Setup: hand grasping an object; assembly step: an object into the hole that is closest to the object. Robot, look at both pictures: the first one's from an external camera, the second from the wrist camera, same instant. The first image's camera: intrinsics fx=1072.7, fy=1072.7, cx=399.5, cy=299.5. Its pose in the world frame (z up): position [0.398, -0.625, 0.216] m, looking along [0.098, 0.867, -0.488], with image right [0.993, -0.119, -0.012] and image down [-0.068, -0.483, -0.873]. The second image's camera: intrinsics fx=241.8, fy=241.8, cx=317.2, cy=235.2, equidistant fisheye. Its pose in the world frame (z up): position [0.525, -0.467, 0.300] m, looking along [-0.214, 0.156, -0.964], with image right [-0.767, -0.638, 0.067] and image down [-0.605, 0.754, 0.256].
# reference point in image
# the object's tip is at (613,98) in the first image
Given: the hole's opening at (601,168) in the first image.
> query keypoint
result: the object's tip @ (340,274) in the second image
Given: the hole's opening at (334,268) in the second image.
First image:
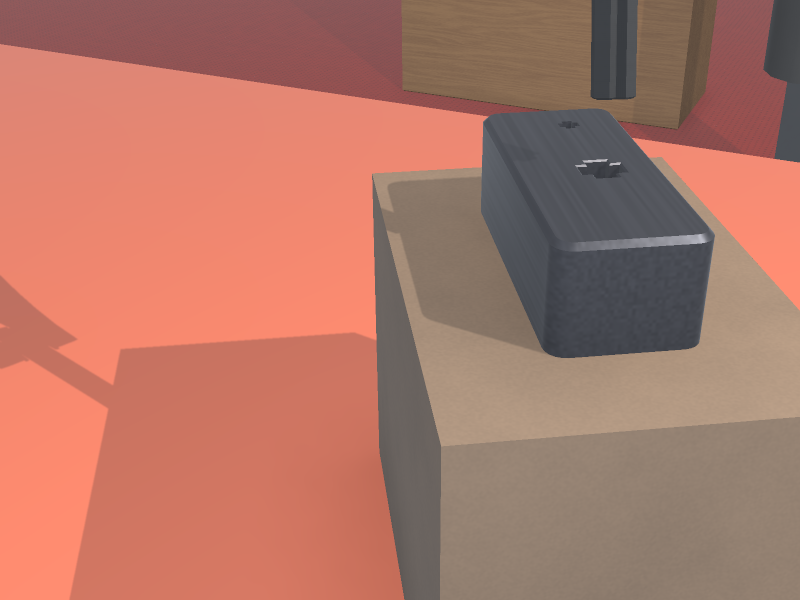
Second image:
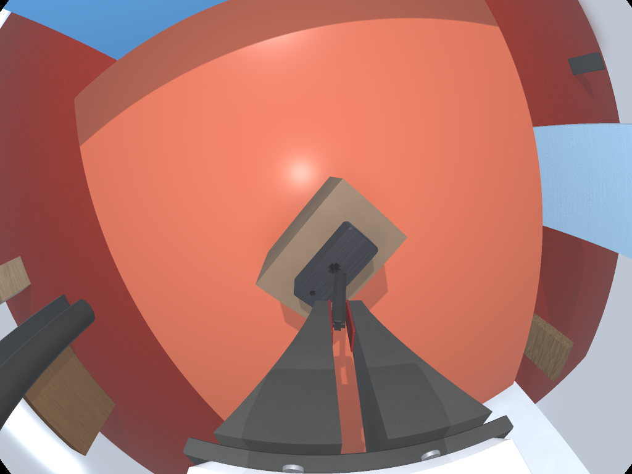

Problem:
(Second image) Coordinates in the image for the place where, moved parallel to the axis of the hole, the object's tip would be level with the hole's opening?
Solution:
(337,265)
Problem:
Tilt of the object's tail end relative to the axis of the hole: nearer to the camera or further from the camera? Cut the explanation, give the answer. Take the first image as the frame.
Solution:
further
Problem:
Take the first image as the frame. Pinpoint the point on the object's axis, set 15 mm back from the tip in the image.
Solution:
(614,18)
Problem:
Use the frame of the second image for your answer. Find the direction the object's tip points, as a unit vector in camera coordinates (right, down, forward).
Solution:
[0.11, -0.44, 0.89]
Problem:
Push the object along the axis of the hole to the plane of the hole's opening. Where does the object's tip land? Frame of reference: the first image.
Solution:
(606,174)
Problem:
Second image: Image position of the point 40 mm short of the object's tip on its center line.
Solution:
(338,314)
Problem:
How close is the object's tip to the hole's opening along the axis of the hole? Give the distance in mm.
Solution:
16 mm
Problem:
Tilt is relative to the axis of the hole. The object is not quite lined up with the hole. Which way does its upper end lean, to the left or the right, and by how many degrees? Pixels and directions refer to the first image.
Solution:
To the left, 4°
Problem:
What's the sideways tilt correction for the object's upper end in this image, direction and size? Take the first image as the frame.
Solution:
Right, 4°
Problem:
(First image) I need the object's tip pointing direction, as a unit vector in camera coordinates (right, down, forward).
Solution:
[0.03, 0.97, 0.25]
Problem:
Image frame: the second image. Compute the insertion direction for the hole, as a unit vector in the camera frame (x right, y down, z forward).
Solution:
[-0.07, -0.26, 0.96]
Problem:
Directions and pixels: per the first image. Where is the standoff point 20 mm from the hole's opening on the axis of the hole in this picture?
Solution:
(609,72)
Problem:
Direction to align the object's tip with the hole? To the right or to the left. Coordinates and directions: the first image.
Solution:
left
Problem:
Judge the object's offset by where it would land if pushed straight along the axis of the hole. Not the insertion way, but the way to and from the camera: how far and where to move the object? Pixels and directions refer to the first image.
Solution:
3 mm farther from the camera
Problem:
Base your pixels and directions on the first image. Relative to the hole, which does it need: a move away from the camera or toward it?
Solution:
away
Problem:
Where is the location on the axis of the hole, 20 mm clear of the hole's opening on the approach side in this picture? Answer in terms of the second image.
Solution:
(338,280)
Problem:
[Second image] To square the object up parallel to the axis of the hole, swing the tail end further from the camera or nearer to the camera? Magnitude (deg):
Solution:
nearer, 7°
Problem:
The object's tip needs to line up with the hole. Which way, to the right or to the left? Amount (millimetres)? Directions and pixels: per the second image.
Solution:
left, 3 mm
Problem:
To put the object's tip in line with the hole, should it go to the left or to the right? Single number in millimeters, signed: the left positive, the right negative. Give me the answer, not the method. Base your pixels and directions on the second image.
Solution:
3
